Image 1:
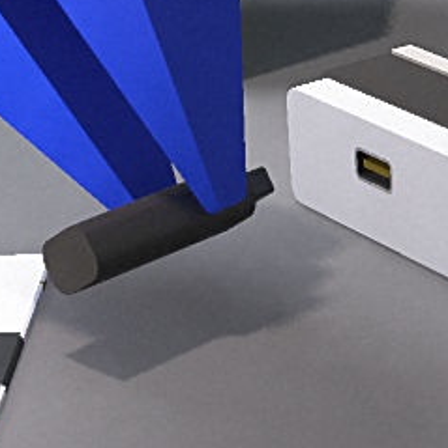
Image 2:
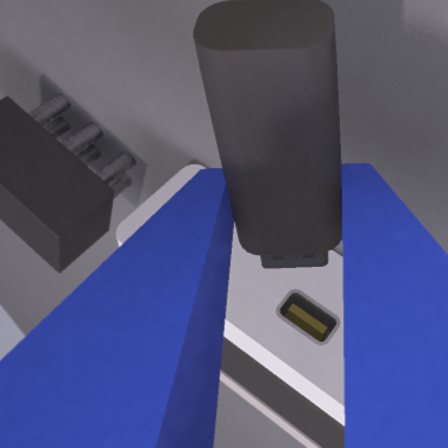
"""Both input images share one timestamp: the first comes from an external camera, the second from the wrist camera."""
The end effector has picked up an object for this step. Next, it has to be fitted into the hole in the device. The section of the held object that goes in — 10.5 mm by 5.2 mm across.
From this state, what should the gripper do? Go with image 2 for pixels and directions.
Tilt the object's rear end 8 degrees to the right and 4 degrees toward the viewer, pivoting on its tip. Twist it 34 degrees clockwise, as seen from its rear end. Shift the object 4 mm to the right and 3 mm away from the viewer. Then slide it straight in.
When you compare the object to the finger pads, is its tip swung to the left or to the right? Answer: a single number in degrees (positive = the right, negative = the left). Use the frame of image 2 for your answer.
0
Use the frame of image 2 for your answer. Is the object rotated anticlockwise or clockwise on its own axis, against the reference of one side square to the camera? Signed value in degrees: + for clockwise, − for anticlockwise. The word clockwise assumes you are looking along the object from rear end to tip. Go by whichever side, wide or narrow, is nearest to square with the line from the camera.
9
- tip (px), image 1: [255, 186]
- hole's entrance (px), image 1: [373, 170]
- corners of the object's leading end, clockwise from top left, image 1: [234, 183], [264, 164], [276, 190], [246, 208]
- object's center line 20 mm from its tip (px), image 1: [174, 219]
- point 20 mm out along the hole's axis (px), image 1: [289, 196]
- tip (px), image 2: [295, 254]
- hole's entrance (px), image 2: [308, 316]
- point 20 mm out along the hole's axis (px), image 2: [316, 264]
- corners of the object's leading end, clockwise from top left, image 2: [263, 242], [328, 239], [328, 267], [261, 270]
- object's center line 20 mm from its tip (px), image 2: [284, 169]
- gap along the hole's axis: 28 mm
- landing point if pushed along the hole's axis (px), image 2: [286, 331]
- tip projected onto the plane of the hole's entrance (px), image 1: [377, 149]
